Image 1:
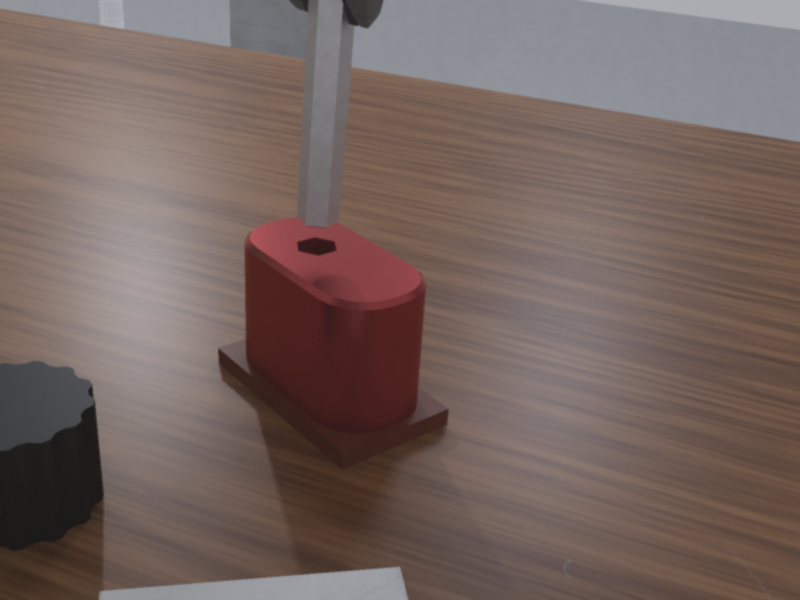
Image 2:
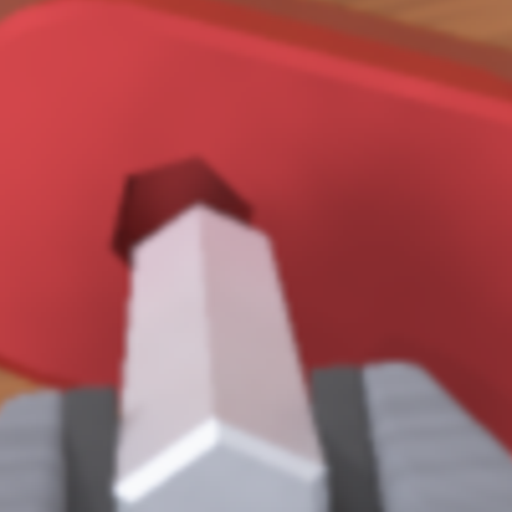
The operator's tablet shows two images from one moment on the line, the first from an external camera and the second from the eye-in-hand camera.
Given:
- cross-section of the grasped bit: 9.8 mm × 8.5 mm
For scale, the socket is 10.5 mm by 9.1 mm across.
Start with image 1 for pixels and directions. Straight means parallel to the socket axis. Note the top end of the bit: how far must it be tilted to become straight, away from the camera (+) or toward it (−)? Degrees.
3°

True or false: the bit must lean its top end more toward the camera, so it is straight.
False

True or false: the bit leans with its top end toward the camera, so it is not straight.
True

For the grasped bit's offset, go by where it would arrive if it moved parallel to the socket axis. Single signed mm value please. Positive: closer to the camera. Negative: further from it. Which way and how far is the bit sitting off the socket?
2.9

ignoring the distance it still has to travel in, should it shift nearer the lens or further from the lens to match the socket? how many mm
further from the lens, 2.9 mm

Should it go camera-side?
No.

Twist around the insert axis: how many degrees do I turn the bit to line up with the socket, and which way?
20°, clockwise

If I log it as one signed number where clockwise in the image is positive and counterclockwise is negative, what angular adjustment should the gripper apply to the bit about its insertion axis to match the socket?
20°

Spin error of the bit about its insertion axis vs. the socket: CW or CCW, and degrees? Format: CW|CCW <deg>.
CCW 20

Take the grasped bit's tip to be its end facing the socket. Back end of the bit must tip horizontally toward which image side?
Left
